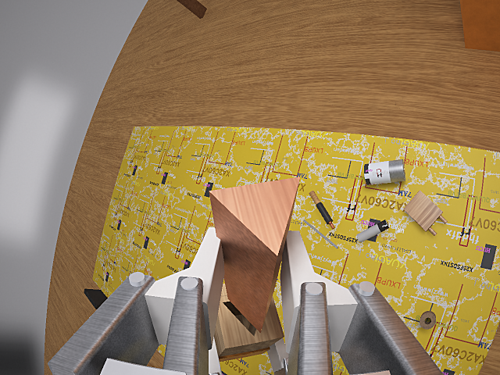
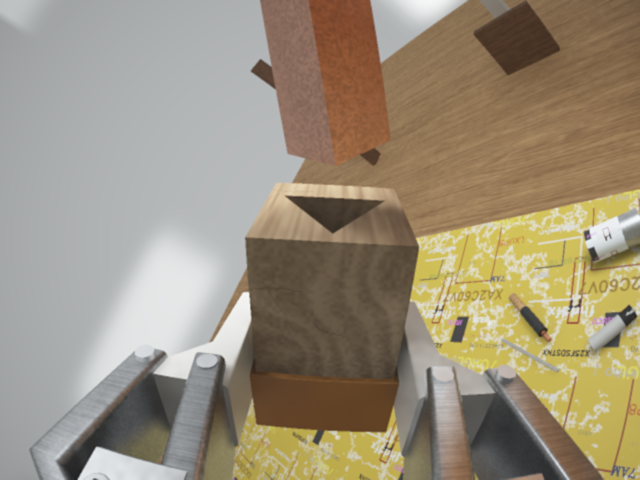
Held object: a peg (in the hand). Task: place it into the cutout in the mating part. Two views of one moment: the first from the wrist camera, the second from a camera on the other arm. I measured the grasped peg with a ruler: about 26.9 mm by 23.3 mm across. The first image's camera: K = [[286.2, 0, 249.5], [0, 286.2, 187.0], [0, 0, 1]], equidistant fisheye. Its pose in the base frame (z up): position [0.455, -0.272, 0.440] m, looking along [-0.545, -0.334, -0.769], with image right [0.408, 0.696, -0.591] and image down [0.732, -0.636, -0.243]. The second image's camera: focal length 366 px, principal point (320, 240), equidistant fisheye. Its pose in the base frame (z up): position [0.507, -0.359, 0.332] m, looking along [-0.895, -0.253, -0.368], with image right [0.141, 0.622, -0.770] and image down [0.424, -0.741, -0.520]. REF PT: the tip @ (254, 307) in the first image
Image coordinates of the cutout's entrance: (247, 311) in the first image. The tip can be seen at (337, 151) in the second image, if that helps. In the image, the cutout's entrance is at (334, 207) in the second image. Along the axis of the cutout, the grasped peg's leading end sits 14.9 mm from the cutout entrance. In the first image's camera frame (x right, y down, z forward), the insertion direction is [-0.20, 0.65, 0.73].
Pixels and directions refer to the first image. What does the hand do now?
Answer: Swing the peg's back end 11 deg to the right, pivoting on its tip. Shift the peg 0.7 mm to the left and 1.9 mm toward the top of the picture. Then slide it straight in.
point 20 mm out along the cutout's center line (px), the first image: (255, 300)
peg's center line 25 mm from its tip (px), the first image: (255, 292)
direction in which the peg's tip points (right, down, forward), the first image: [-0.01, 0.65, 0.76]
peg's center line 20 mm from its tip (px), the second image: (324, 68)
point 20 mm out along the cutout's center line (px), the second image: (337, 129)
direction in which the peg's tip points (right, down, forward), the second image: [0.16, 0.91, 0.39]
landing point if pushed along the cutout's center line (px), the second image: (334, 210)
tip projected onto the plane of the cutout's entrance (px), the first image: (249, 314)
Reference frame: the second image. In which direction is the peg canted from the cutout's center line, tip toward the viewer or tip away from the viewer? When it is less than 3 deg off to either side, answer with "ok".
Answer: ok
